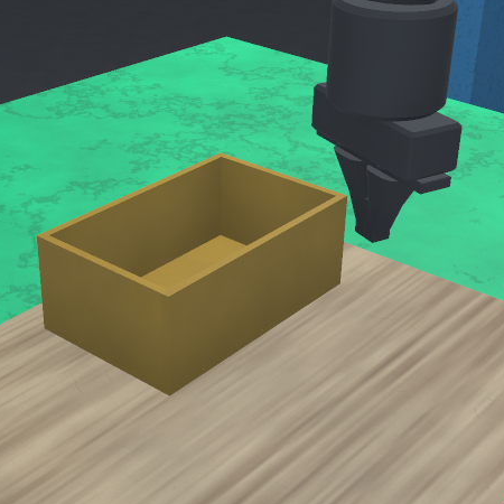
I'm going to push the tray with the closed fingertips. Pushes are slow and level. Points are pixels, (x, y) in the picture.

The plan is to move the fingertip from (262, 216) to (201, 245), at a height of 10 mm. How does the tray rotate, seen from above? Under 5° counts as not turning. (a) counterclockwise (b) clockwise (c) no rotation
a
